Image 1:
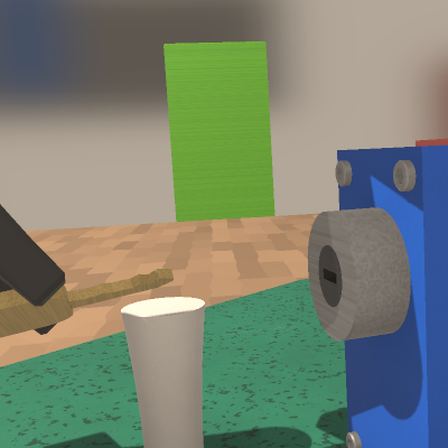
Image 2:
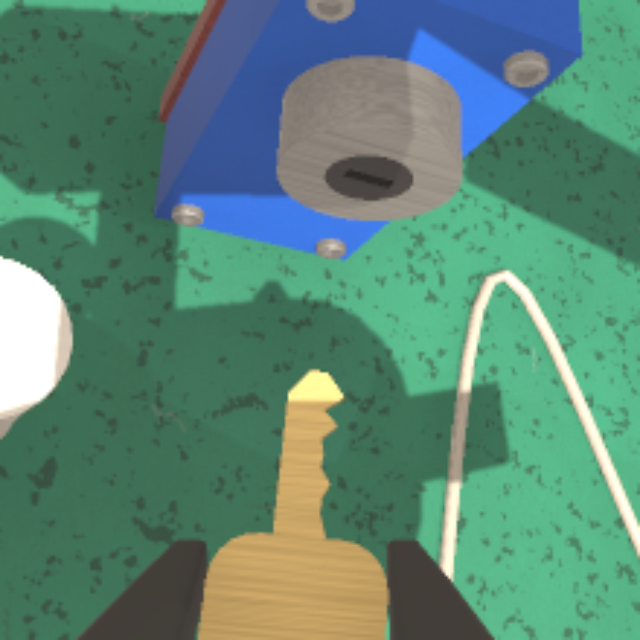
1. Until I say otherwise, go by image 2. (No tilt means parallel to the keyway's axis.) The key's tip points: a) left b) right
b
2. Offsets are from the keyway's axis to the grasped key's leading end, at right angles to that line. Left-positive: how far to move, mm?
-5.6 mm
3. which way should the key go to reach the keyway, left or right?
right
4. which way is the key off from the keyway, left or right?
left
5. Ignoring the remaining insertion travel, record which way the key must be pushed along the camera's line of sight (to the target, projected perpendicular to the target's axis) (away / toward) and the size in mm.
Away, 5.2 mm
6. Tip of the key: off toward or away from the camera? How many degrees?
Toward, 7°
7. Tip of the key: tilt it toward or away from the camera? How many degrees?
Away, 7°
